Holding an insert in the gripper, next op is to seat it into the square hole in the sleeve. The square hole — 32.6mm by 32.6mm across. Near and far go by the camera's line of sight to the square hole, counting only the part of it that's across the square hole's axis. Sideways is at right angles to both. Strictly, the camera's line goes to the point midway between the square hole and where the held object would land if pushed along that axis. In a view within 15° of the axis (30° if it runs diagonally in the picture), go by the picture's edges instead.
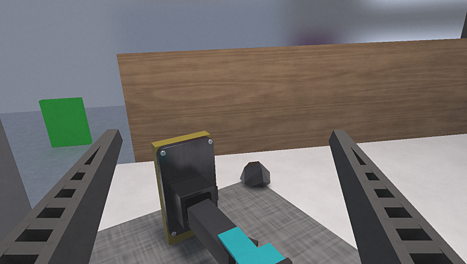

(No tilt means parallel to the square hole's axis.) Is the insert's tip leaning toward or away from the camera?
It's leaning toward the camera.
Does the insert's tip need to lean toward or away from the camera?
It needs to lean away from the camera.
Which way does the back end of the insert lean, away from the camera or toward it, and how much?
Away from the camera, 8 degrees.
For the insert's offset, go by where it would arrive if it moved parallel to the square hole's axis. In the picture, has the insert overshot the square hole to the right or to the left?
It has overshot to the left.
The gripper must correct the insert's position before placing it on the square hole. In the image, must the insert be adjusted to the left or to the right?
To the right
